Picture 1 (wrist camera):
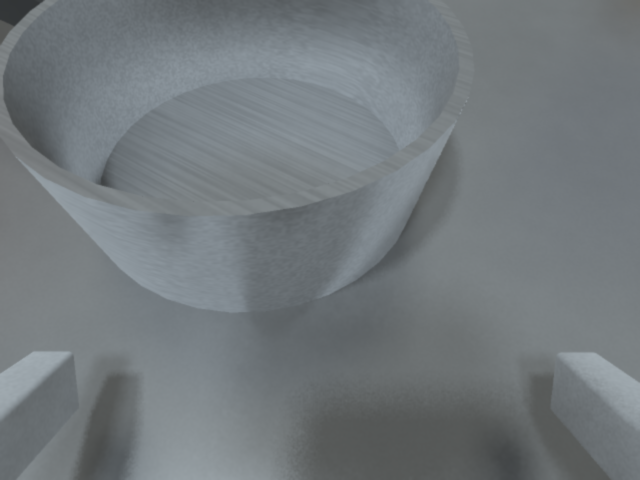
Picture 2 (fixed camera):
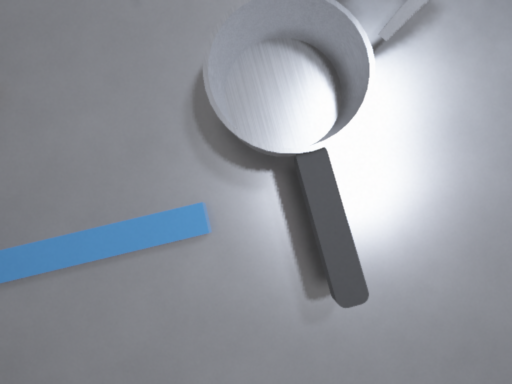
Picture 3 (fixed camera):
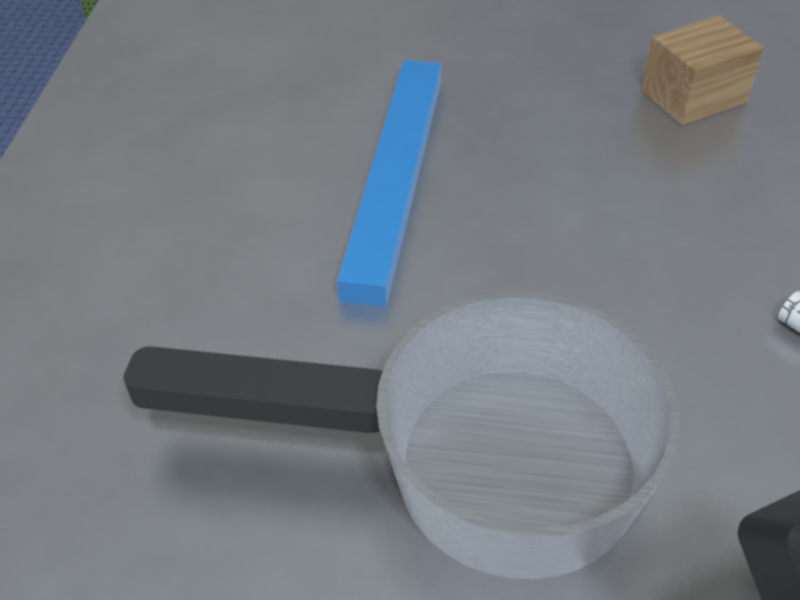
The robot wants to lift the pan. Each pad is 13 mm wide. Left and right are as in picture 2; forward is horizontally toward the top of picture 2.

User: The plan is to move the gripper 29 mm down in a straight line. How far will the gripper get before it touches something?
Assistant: About 17 mm
